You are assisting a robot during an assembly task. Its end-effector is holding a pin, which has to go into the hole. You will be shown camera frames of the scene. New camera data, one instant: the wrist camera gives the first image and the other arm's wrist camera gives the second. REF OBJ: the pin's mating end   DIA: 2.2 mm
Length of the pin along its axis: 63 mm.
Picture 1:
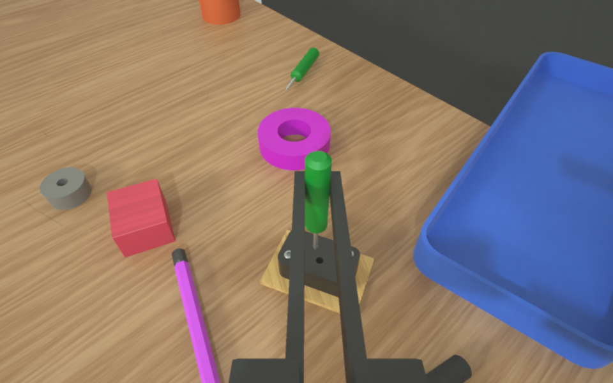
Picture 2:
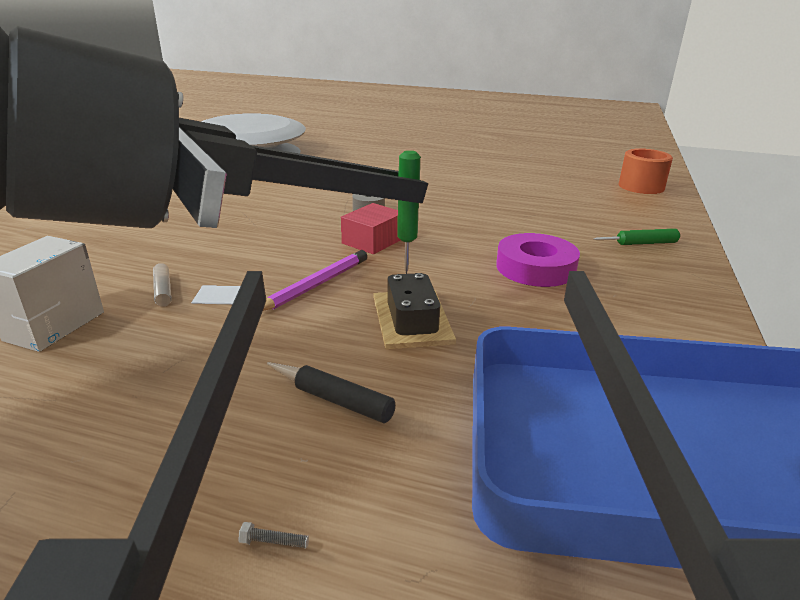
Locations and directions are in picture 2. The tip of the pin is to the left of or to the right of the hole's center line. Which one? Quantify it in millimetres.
1.2 mm left
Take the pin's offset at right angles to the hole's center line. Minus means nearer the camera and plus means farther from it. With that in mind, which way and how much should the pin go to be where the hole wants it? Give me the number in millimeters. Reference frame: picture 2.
-2.1 mm
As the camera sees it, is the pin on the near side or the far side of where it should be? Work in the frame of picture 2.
the far side
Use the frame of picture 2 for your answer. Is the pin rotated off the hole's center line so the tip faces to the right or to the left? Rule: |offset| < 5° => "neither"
neither
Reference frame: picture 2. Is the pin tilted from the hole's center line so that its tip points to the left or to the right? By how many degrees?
0°
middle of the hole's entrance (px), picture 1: (319, 260)
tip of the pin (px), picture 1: (315, 249)
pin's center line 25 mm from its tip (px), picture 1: (316, 218)
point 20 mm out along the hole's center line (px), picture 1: (320, 238)
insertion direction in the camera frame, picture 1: [0.00, 0.65, 0.76]
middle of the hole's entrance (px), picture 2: (408, 292)
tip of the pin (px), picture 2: (406, 273)
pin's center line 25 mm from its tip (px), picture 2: (407, 228)
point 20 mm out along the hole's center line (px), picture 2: (409, 257)
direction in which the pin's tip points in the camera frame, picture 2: [-0.02, 0.87, 0.50]
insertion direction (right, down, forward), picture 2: [-0.02, 0.87, 0.50]
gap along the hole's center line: 9.7 mm
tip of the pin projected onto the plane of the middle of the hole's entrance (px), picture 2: (405, 290)
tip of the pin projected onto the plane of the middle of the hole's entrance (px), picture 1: (314, 260)
